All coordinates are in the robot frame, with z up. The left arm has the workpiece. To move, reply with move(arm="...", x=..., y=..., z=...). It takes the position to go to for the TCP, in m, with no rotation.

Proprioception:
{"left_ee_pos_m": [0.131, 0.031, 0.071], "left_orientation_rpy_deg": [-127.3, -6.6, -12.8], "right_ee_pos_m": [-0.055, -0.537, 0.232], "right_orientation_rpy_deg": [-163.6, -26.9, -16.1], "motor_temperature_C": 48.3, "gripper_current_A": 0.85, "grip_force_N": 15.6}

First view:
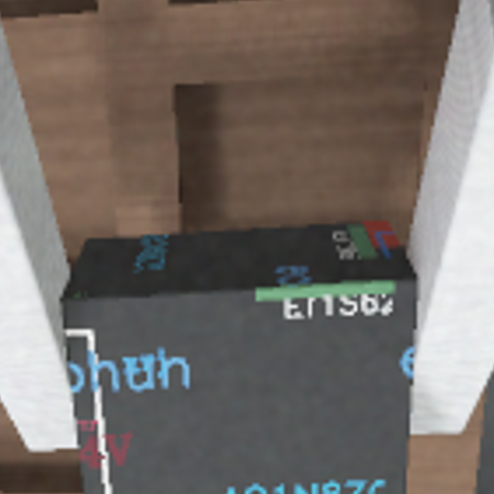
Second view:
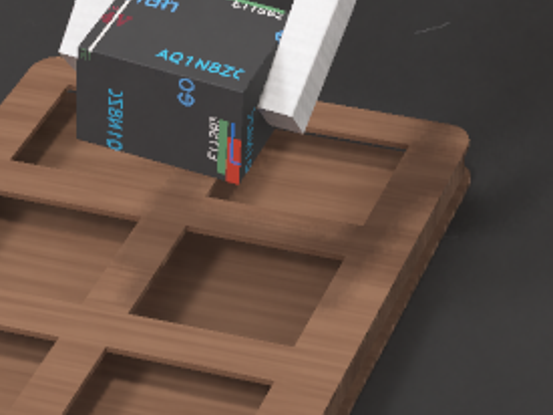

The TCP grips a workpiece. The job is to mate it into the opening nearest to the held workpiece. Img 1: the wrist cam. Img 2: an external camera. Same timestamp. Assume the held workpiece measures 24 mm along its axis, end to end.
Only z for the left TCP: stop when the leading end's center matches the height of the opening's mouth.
move(arm="left", x=0.131, y=0.031, z=0.021)
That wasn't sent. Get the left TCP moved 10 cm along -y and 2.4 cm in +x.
move(arm="left", x=0.155, y=-0.069, z=0.071)
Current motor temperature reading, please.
48.3 C
